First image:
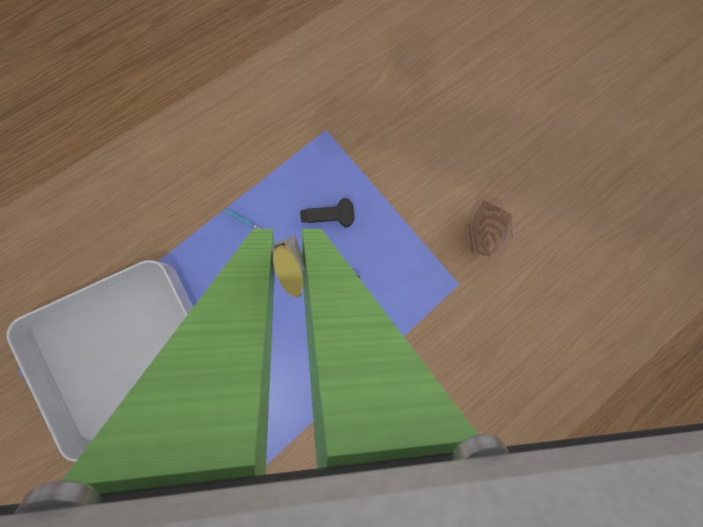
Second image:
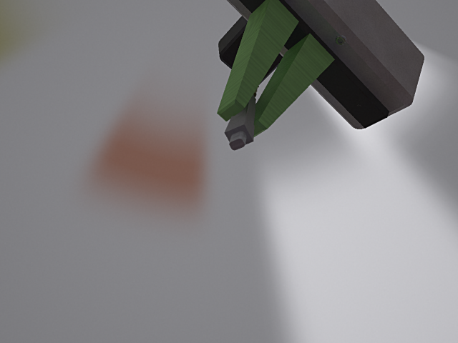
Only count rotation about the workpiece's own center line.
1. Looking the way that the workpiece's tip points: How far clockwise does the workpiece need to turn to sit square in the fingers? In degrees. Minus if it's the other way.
19
